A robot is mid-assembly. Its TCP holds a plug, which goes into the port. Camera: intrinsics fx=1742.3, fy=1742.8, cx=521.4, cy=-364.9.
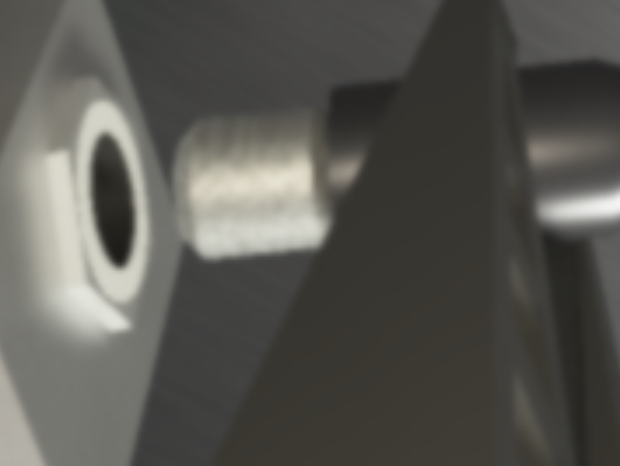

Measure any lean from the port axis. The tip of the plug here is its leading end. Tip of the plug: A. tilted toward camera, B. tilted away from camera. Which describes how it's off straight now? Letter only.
A
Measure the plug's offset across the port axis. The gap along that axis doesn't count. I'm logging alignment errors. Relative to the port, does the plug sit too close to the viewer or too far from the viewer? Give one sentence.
It sits too close to the viewer.
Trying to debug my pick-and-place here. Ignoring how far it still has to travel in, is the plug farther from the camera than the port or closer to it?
Closer
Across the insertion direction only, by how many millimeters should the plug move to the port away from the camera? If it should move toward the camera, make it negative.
+4.8 mm
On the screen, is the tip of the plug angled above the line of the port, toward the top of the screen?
Yes
